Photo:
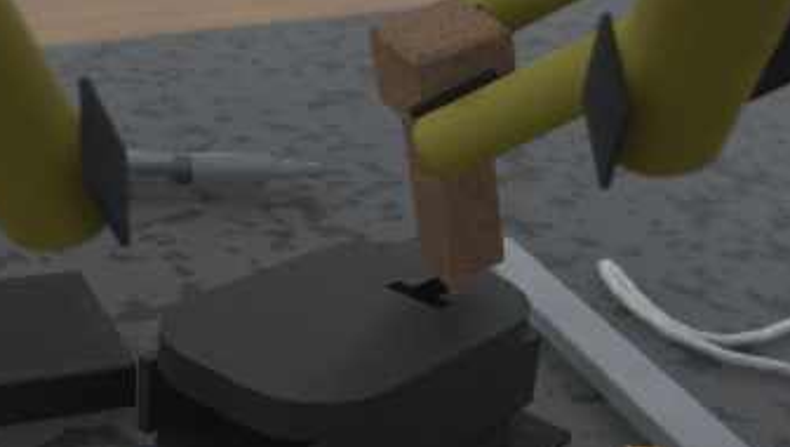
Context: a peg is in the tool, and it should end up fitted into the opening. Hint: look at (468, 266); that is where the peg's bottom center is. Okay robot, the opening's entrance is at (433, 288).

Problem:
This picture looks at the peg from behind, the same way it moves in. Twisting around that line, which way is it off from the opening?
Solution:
Clockwise.
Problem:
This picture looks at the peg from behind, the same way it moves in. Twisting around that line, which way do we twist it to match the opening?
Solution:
Counterclockwise.
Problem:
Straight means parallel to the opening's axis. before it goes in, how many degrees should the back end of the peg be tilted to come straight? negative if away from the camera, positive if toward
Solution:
-16°
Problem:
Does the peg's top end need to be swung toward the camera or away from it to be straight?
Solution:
The top end needs to be swung away from the camera.
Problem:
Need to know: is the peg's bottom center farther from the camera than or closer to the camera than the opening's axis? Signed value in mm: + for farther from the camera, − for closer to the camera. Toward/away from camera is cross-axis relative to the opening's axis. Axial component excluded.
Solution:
3
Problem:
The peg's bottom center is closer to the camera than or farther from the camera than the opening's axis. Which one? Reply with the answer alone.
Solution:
Farther
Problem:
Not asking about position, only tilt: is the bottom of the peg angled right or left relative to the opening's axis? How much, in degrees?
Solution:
11° right
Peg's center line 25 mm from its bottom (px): (455, 165)
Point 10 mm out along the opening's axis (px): (438, 243)
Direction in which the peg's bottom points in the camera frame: [0.16, 0.83, 0.54]
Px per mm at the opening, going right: 4.9
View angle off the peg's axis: 52°
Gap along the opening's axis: 5 mm
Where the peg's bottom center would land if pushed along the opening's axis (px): (466, 286)
